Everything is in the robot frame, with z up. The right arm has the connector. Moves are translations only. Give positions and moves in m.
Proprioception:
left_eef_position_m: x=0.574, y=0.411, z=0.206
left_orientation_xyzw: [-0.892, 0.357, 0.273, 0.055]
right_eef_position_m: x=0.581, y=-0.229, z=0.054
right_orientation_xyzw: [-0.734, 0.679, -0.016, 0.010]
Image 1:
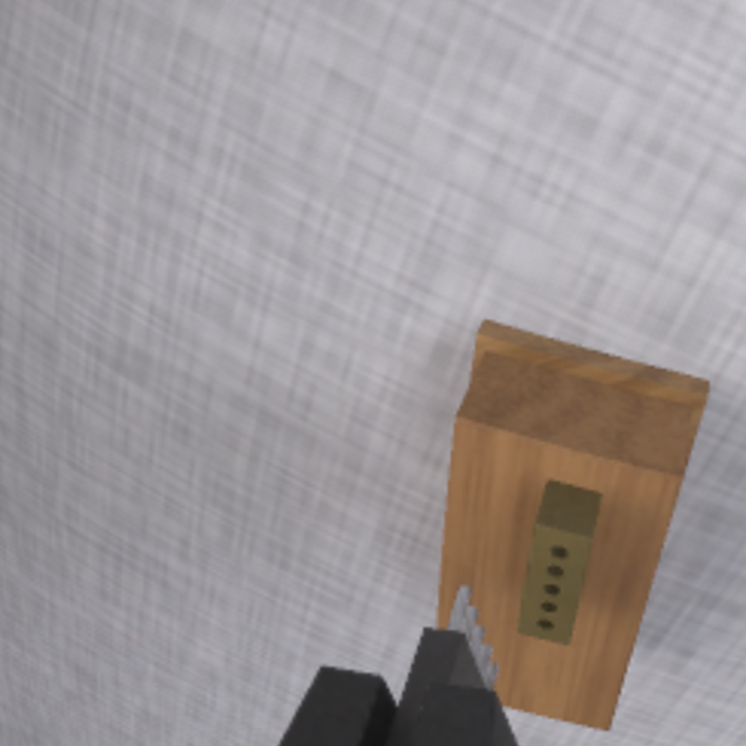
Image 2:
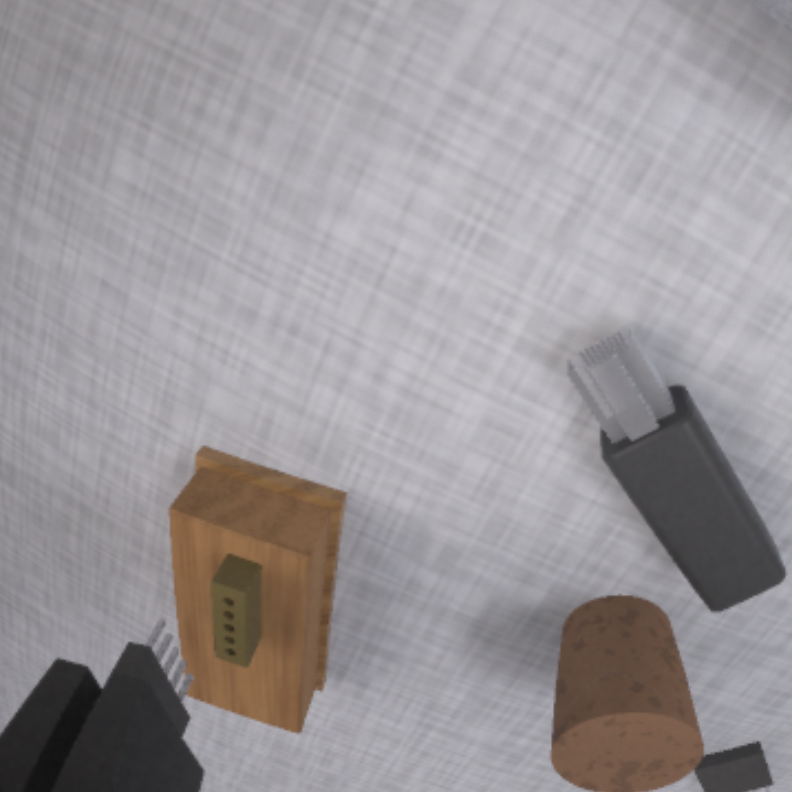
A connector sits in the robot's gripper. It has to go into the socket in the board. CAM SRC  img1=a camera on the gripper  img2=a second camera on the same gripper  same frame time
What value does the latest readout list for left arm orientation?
[-0.892, 0.357, 0.273, 0.055]
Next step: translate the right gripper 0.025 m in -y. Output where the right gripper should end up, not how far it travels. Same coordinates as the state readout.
x=0.581, y=-0.254, z=0.054
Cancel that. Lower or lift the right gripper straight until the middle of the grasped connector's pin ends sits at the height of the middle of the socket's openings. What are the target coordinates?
x=0.581, y=-0.229, z=0.045
